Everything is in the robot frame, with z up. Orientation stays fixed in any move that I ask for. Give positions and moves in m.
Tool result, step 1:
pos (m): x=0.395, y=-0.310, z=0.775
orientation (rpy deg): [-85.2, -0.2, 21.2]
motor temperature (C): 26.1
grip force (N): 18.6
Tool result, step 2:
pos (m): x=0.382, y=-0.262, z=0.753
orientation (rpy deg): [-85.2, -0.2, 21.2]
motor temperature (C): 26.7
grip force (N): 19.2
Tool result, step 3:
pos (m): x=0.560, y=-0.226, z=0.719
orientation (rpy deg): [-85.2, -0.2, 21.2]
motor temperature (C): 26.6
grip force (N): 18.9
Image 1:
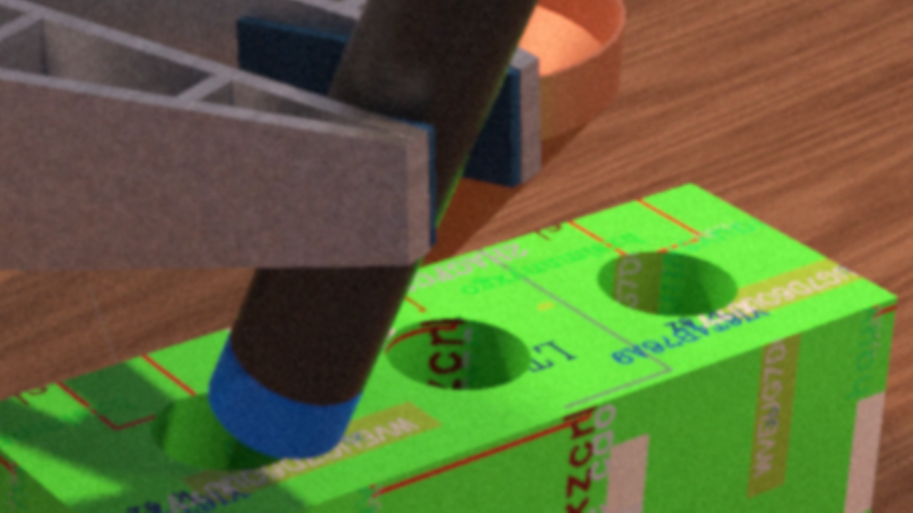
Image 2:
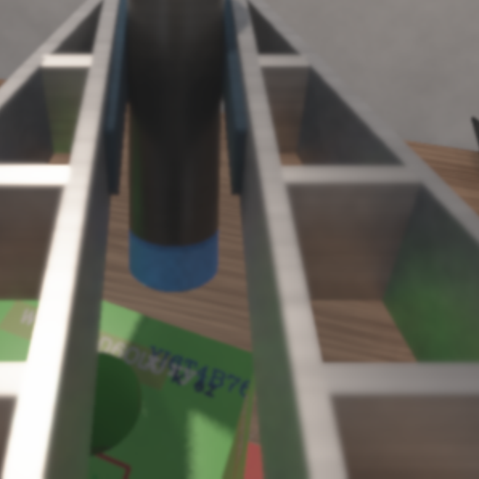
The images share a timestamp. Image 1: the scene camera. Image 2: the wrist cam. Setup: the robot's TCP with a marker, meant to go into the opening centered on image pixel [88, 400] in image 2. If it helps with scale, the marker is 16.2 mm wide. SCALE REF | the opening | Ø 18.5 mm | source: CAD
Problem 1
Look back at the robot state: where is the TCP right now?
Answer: x=0.560, y=-0.226, z=0.719
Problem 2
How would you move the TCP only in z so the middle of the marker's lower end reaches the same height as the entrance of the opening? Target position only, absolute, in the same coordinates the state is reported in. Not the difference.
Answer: x=0.560, y=-0.226, z=0.704
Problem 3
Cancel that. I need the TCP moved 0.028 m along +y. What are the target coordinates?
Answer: x=0.560, y=-0.198, z=0.719
